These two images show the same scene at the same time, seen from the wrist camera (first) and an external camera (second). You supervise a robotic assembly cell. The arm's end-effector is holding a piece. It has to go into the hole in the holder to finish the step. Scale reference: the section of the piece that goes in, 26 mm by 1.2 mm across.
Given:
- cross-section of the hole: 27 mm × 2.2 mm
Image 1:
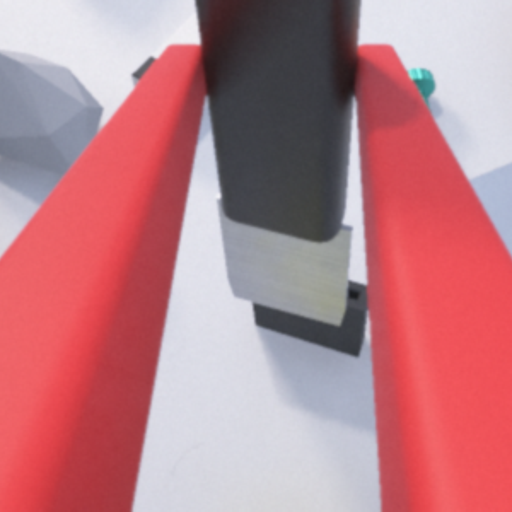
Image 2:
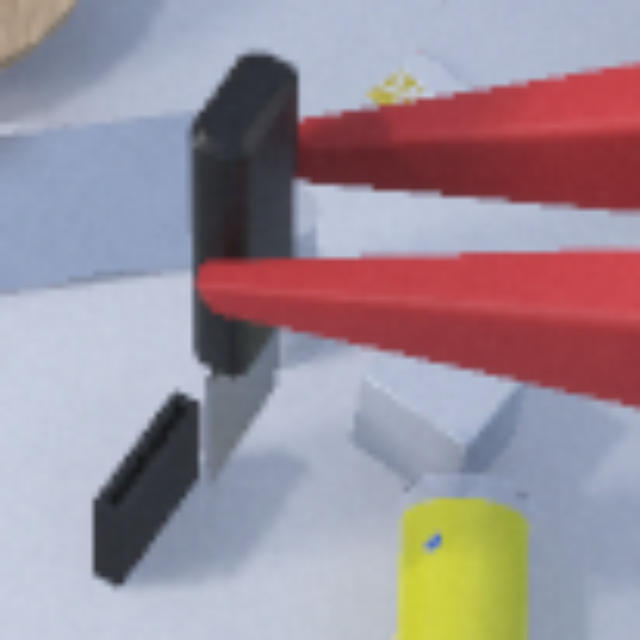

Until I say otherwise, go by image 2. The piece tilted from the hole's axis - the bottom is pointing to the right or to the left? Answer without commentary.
right

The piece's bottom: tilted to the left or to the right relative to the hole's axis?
right

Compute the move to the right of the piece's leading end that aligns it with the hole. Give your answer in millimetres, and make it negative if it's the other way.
-18.5

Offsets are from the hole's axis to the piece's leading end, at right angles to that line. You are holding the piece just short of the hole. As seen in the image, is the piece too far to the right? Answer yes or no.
Yes

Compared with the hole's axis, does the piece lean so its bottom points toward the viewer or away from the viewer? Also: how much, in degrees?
1 degree toward

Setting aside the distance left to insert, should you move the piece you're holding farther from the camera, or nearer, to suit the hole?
Farther

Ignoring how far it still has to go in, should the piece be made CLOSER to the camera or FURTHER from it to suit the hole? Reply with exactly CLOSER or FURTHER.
FURTHER

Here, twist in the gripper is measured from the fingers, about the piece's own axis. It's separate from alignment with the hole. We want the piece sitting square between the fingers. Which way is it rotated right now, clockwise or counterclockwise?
Right now it's rotated clockwise, by 16°.

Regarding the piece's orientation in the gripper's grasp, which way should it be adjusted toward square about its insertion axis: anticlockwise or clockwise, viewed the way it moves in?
Anticlockwise
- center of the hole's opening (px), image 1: (309, 280)
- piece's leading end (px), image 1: (286, 310)
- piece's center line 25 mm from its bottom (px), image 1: (285, 253)
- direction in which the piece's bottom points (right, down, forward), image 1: [-0.01, 0.67, 0.74]
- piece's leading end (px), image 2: (242, 435)
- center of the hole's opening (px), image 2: (148, 454)
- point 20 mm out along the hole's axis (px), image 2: (149, 409)
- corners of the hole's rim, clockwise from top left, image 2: (178, 403), (188, 408), (116, 506), (107, 501)
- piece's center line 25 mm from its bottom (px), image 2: (242, 372)
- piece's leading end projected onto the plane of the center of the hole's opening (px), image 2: (236, 498)
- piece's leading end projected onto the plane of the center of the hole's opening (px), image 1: (289, 356)

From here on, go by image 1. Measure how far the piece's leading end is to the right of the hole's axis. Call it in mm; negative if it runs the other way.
-5.6

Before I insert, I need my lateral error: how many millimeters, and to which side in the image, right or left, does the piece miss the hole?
5.6 mm, left
